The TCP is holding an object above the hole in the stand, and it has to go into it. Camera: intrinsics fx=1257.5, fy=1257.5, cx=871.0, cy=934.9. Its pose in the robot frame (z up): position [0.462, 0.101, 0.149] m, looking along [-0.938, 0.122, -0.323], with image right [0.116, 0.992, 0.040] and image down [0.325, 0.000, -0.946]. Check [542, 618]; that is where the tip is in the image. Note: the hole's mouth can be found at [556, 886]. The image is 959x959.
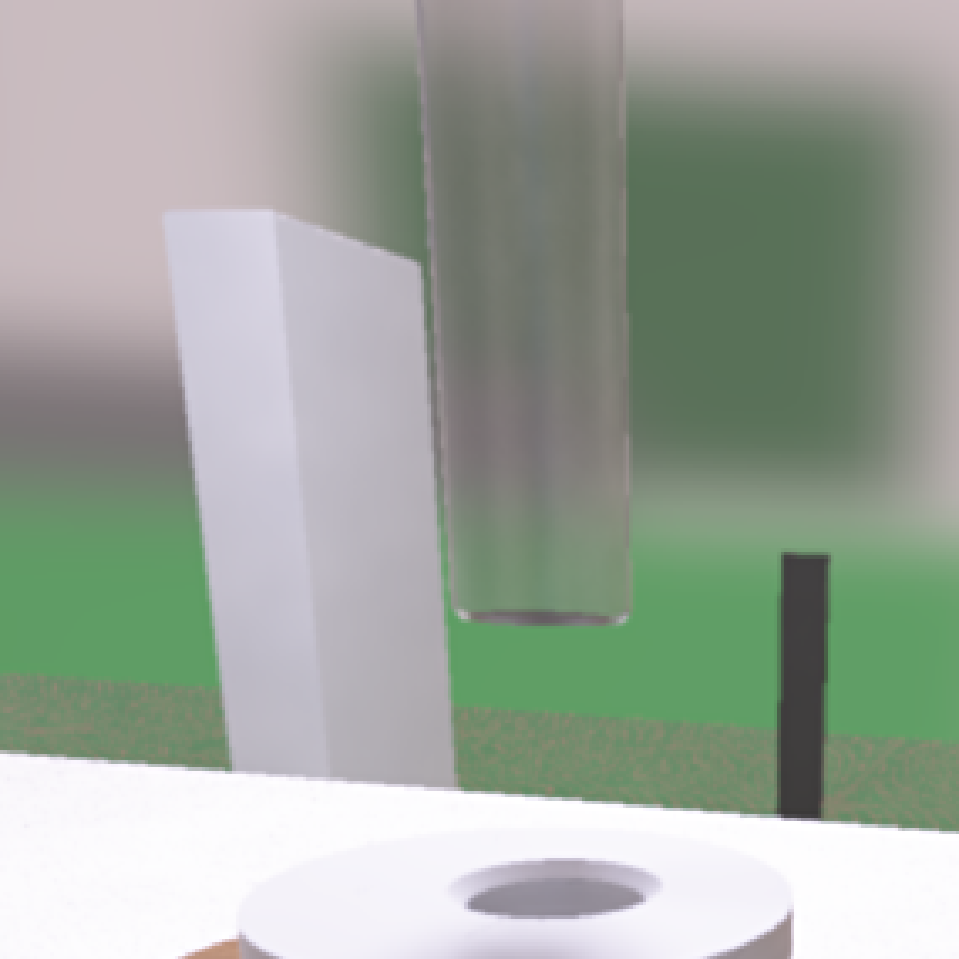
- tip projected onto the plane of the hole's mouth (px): [553, 873]
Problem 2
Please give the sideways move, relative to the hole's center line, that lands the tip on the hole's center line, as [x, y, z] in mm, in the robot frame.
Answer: [5.4, 0.9, 0.0]
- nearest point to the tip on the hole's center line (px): [544, 623]
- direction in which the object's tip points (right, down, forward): [-0.05, 0.94, 0.33]
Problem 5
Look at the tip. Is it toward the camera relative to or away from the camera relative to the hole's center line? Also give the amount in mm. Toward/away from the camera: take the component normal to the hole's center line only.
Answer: 5.5 mm away
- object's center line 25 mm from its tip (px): [534, 373]
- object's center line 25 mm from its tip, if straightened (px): [532, 373]
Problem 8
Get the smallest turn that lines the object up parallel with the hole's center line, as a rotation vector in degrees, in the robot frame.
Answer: [0, 0, 0]
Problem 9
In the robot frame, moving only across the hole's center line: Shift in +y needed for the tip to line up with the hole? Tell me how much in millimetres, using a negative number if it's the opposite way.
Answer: 0.9
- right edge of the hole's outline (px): [645, 883]
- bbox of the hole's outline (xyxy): [464, 862, 645, 913]
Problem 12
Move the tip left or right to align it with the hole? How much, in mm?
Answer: 0.2 mm right
